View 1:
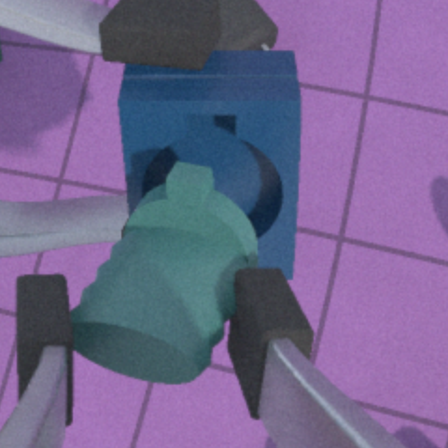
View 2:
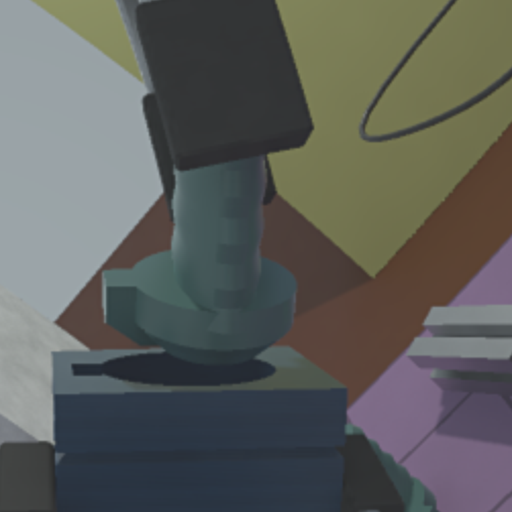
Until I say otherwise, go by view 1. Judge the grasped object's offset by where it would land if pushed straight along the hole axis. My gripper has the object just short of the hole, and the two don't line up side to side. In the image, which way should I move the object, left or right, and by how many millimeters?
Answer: Right, 1.6 mm

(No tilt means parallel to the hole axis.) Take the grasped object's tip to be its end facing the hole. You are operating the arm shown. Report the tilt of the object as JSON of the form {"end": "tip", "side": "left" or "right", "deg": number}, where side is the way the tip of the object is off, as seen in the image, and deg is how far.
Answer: {"end": "tip", "side": "right", "deg": 17}

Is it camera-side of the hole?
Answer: No.

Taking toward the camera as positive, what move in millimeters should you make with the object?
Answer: 3.7 mm
